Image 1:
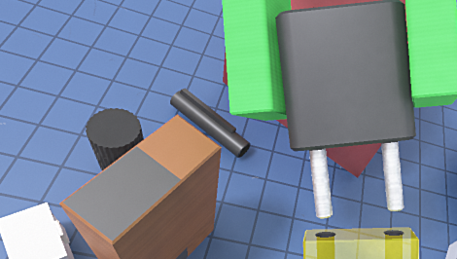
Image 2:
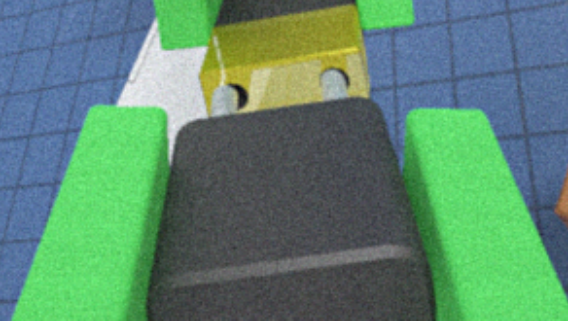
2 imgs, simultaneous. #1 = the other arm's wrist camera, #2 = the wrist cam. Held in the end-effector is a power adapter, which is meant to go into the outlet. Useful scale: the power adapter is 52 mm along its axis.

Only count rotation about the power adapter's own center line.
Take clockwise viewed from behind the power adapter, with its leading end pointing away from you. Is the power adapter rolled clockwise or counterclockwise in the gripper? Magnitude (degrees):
Counterclockwise, 9°
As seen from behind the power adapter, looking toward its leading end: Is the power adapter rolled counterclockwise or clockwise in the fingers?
Counterclockwise
